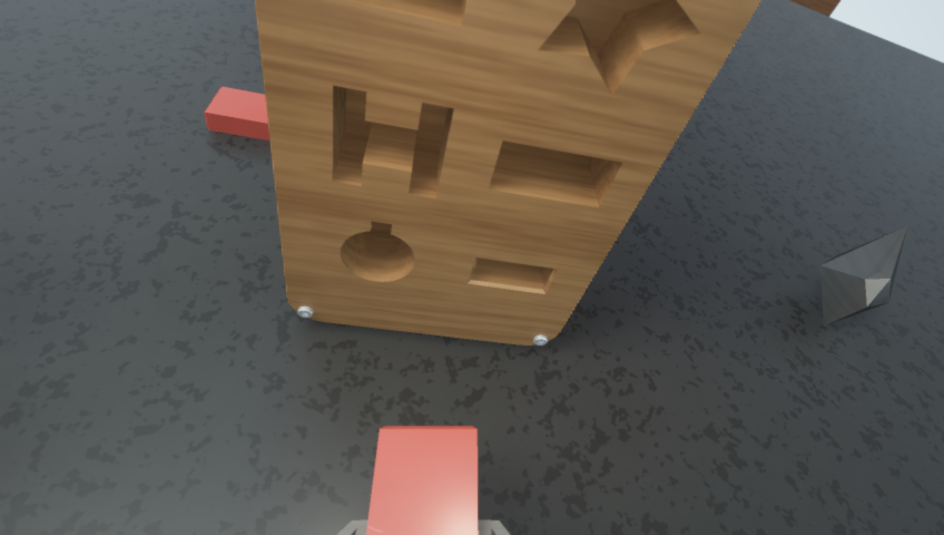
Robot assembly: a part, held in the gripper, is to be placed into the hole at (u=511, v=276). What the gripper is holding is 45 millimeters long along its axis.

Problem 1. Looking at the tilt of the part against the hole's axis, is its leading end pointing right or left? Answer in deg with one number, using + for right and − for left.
0
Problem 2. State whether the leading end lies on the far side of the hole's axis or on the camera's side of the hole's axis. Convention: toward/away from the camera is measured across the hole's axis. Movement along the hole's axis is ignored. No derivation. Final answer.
Camera's side
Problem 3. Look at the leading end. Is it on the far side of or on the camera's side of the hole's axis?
Camera's side
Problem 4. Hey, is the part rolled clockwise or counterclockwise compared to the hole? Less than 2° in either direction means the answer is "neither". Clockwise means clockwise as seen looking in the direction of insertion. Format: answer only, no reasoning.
Counterclockwise
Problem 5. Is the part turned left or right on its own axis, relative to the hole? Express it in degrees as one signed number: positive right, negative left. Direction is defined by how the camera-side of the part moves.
-12
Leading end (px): (430, 432)
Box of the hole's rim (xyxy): [470, 259, 554, 292]
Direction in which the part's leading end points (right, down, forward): [0.00, -0.75, 0.66]
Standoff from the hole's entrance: 47 mm
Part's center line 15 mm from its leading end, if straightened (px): (426, 502)
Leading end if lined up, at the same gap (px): (523, 434)
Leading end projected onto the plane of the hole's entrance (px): (438, 273)
